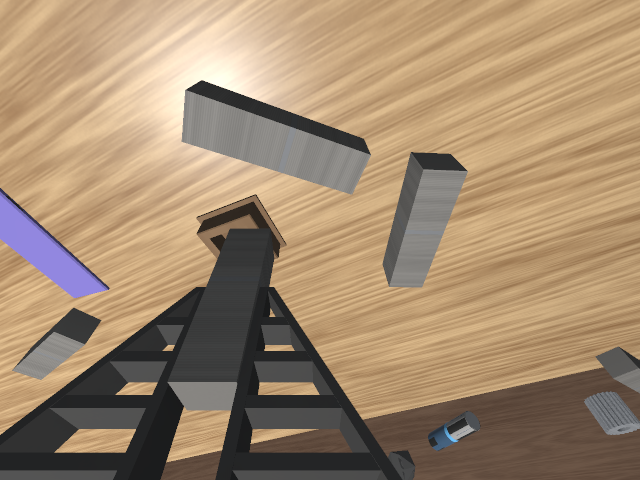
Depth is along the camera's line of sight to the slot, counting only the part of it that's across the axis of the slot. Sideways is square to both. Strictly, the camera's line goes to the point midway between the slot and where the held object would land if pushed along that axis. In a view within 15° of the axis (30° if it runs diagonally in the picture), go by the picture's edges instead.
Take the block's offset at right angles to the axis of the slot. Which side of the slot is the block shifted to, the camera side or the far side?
The camera side, 6.8 mm.
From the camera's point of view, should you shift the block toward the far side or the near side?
The far side
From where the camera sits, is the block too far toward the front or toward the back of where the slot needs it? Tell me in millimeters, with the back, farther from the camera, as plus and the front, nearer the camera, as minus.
-6.8 mm
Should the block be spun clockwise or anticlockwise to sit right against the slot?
anticlockwise
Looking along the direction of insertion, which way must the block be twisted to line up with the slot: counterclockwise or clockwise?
counterclockwise
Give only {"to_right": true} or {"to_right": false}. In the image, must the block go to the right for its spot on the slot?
{"to_right": false}
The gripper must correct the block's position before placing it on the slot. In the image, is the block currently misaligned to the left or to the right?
To the right
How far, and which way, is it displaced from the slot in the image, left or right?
4.8 mm right
